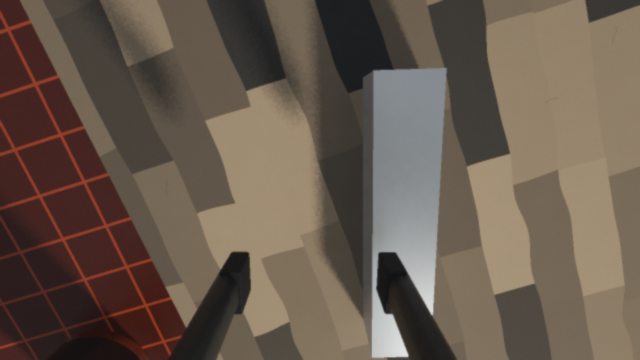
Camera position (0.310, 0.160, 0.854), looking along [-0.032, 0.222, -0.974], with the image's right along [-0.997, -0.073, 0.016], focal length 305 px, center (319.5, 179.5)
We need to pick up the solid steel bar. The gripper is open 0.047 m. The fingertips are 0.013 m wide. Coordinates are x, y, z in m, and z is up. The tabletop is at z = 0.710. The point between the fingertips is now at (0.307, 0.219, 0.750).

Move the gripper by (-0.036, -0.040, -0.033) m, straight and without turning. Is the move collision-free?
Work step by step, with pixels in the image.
Path of the gripper's tip: (313, 271) to (400, 157)
Height above the table: 0.040 m to 0.007 m
After 0.028 m, a finger hits the solid steel bar at (430, 198).
Answer: No.

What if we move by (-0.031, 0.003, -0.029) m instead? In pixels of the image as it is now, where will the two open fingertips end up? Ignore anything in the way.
(328, 248) and (427, 248)

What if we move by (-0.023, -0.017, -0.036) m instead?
(316, 203) and (414, 203)

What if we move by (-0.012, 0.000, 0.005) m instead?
(282, 280) and (413, 280)

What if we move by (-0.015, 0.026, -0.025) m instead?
(292, 295) and (391, 295)
